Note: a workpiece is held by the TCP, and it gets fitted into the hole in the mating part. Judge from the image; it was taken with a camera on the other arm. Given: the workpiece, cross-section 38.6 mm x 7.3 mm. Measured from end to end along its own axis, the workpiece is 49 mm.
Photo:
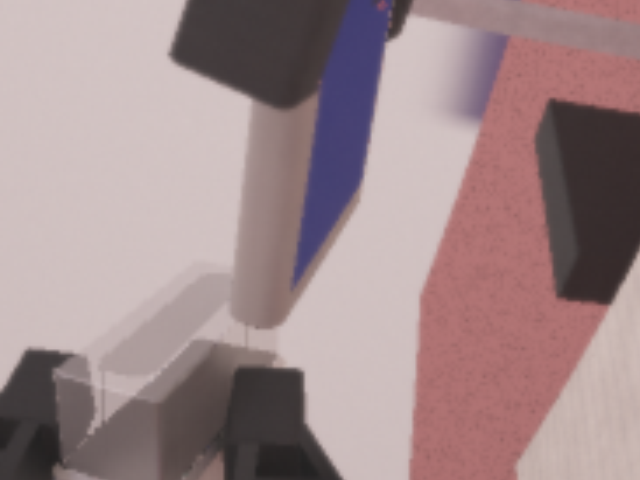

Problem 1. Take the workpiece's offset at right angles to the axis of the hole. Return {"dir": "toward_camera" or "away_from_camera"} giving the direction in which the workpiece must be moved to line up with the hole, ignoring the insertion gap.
{"dir": "away_from_camera"}
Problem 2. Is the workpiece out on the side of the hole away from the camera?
No
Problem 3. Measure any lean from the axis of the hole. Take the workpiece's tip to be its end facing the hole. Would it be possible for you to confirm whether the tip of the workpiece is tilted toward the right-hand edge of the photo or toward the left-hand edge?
It is tilted toward the left-hand edge.
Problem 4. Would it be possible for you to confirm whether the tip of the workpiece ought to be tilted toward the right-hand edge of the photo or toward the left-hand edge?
It ought to be tilted toward the right-hand edge.
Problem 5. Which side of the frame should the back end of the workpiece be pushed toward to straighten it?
Left
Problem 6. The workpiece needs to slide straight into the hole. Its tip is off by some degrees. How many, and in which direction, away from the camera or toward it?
14 degrees, away from the camera.
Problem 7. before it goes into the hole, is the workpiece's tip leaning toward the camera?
no
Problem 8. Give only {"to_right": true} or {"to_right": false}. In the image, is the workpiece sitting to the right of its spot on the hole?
{"to_right": true}
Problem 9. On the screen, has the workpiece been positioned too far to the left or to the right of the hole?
It has been positioned too far to the right.
